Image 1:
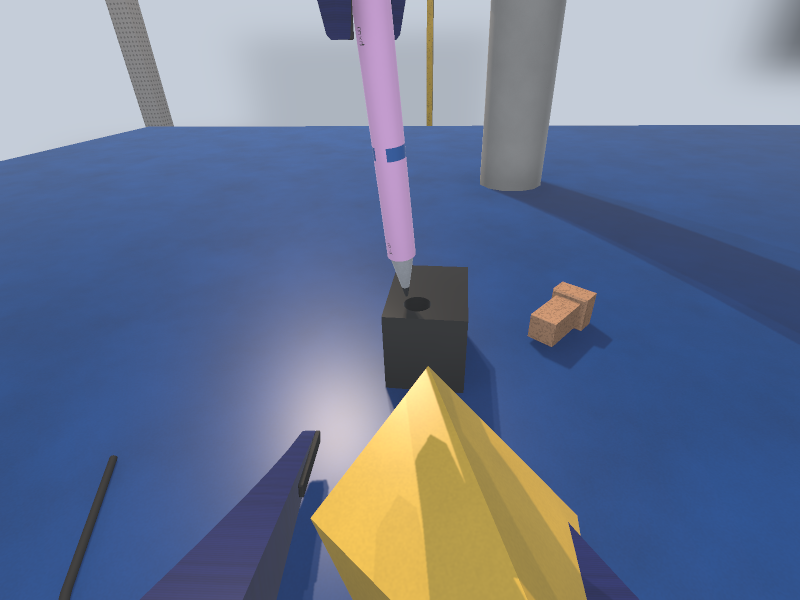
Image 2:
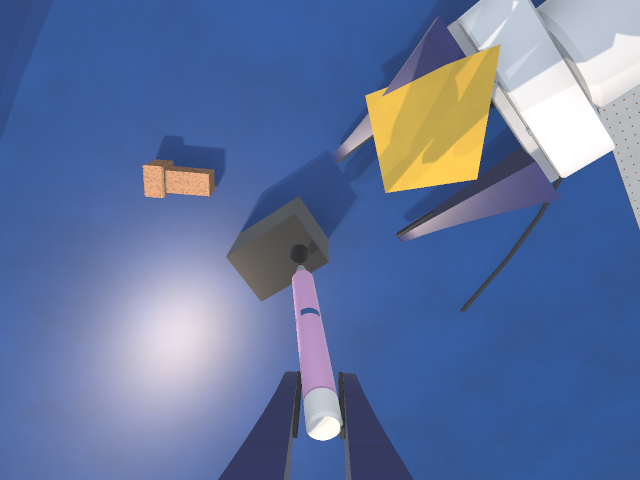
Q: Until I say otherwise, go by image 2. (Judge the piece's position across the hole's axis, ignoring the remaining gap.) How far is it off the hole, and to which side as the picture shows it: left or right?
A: 1.4 mm to the right

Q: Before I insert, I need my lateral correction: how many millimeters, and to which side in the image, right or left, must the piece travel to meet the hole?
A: 1.4 mm, left

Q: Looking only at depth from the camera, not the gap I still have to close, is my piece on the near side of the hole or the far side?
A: It's on the far side.

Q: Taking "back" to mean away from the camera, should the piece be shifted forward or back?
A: forward

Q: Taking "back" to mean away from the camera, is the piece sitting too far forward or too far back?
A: too far back

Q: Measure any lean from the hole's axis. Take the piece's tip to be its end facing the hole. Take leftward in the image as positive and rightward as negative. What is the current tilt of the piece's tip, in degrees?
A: 7°
